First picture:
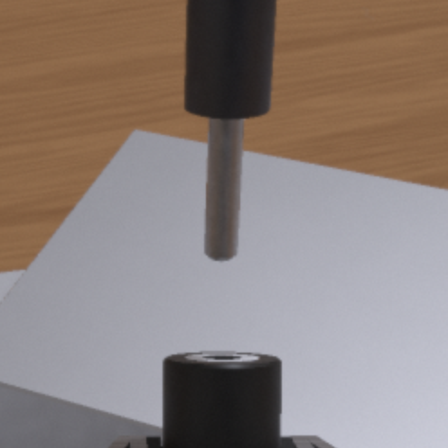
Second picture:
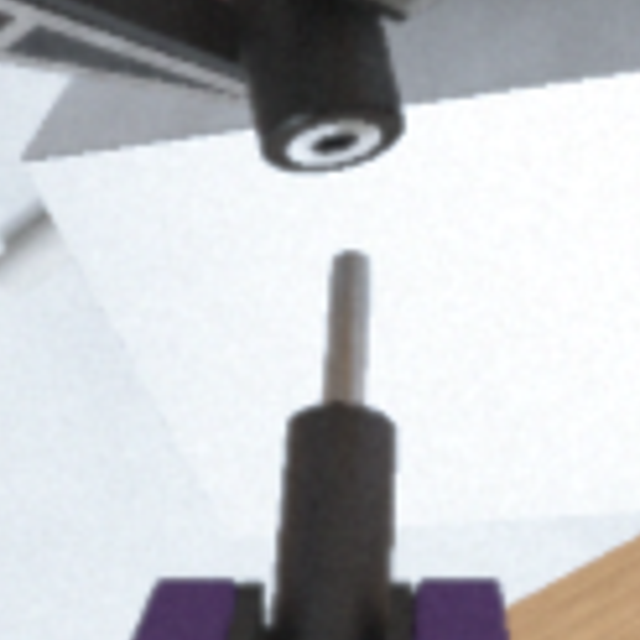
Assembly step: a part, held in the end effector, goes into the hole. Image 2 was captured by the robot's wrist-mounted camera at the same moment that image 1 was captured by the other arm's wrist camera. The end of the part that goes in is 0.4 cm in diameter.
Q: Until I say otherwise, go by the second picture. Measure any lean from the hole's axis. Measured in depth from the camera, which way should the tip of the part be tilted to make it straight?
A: Toward the camera
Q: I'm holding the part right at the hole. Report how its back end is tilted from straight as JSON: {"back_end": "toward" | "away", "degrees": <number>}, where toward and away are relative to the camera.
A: {"back_end": "toward", "degrees": 16.1}
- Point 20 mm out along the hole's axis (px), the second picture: [378, 338]
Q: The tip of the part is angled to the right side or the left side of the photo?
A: It is angled to the right side.
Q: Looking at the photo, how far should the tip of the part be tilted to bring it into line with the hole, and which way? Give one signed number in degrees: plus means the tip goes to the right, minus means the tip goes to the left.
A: -12.8°
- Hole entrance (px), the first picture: [222, 357]
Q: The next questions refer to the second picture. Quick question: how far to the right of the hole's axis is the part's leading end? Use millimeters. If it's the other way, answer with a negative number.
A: -0.7
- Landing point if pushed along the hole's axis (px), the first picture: [219, 359]
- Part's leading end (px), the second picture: [351, 257]
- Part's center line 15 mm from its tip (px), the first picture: [225, 133]
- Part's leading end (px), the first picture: [220, 256]
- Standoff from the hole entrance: 12.3 mm
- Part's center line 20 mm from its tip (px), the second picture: [340, 450]
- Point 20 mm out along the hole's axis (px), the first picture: [224, 192]
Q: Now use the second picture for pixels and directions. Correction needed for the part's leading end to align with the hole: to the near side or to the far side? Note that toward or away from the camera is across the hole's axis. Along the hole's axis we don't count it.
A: Far side
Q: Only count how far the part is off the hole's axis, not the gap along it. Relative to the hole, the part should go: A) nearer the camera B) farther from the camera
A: B
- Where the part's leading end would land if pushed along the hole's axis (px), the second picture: [325, 138]
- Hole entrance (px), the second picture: [334, 143]
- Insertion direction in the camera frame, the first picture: [0.00, 0.99, 0.13]
